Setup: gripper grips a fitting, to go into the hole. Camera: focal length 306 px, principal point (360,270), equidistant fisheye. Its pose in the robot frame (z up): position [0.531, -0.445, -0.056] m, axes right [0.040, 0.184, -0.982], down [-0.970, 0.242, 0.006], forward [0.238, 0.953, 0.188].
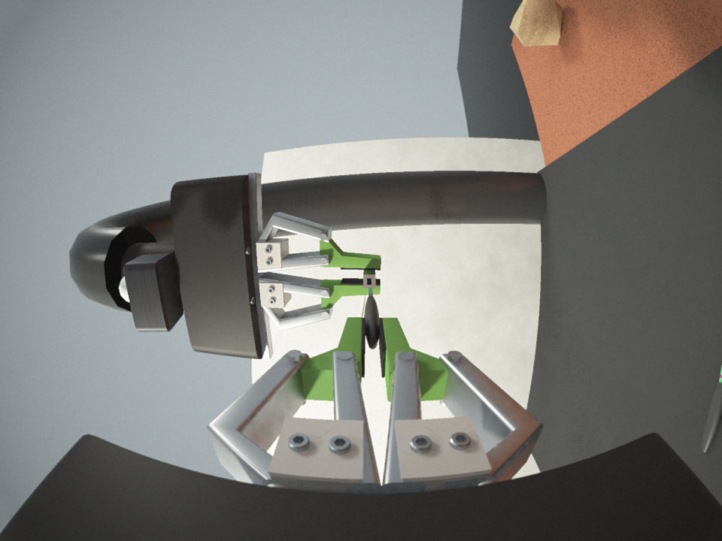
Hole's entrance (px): (369,281)
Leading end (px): (370,290)
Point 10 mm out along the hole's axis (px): (369,286)
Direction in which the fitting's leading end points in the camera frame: [0.01, -0.33, 0.95]
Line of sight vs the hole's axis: 17°
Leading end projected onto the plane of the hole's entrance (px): (369,278)
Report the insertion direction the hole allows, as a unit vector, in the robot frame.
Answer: [0.49, 0.86, 0.17]
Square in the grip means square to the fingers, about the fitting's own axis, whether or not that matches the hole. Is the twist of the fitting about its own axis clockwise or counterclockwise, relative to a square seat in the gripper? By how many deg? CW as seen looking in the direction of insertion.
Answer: Unclear from this view: probably between 5° clockwise and 36° counterclockwise. I'd look again from closer, or from another side.
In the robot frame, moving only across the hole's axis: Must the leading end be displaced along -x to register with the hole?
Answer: Yes
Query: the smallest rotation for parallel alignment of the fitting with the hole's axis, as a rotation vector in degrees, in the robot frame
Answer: [0, -1, 4]
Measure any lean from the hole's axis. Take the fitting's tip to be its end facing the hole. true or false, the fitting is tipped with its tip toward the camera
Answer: true
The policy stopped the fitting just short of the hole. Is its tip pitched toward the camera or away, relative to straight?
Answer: Its tip is pitched toward the camera.
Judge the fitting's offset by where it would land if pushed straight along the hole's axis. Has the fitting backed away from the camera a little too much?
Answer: No
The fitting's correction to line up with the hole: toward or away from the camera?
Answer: Away
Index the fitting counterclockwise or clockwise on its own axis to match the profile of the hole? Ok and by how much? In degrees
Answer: Unclear from this view: somewhere between 7° clockwise and 34° counterclockwise. A closer look or another angle would help.
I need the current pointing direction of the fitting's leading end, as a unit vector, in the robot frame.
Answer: [0.54, 0.82, 0.17]
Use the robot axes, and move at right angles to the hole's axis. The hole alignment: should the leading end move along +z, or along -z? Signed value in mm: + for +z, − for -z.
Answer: +0.2
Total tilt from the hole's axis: 4°
